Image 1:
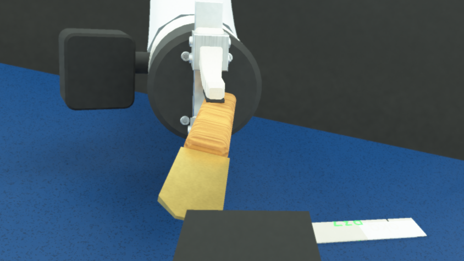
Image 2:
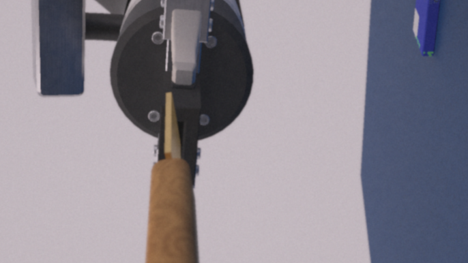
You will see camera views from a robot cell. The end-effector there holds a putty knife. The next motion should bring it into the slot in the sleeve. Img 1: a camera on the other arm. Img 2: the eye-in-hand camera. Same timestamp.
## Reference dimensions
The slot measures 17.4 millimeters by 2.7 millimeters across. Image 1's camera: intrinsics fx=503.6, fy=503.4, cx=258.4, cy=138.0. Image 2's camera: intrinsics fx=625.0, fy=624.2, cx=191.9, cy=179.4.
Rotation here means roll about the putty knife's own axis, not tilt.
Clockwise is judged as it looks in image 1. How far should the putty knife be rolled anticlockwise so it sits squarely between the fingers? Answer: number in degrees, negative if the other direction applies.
11
